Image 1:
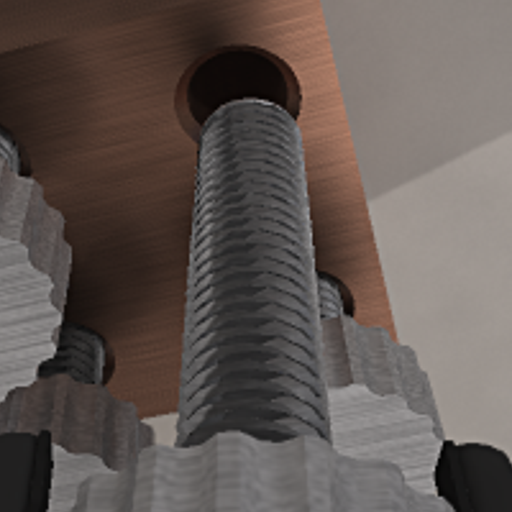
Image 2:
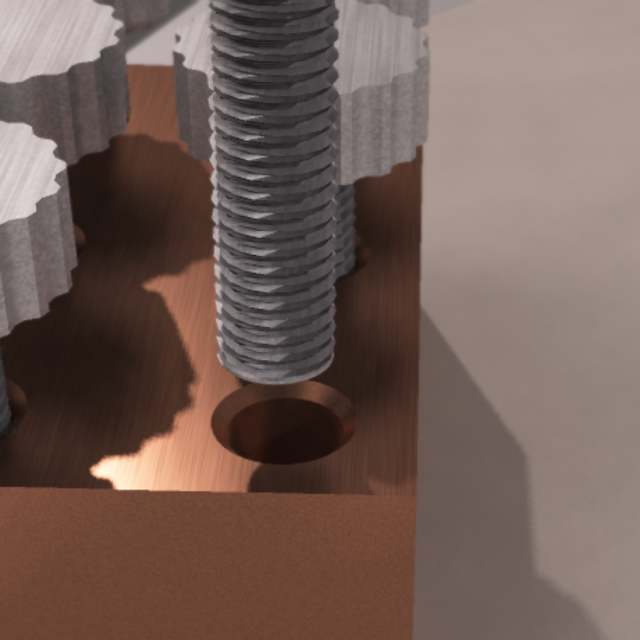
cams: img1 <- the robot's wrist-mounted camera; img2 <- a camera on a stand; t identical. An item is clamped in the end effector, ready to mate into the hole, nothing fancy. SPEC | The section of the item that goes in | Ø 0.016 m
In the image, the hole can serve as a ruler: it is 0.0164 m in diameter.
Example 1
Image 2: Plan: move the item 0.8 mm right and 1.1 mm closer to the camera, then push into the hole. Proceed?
No. That move goes the wrong way. Tilt the item's rear end 3° closer to the camera, pivoting on its tip. Move the item 0.8 mm right and 1.1 mm farther from the camera. Then slide it straight in.
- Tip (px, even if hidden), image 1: [250, 141]
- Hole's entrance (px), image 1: [237, 101]
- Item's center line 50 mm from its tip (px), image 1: [253, 386]
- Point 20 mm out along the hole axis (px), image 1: [244, 170]
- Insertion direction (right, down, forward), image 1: [0.01, -0.52, 0.86]
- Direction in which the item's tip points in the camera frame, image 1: [0.05, -0.52, 0.86]
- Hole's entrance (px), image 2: [284, 420]
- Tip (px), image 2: [276, 356]
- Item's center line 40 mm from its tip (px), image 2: [273, 74]
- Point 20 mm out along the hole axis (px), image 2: [280, 298]
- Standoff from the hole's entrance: 11.5 mm
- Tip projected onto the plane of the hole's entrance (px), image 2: [278, 425]
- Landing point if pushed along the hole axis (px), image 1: [246, 103]

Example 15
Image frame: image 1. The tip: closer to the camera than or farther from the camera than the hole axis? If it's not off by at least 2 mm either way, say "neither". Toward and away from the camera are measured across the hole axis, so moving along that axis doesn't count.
neither
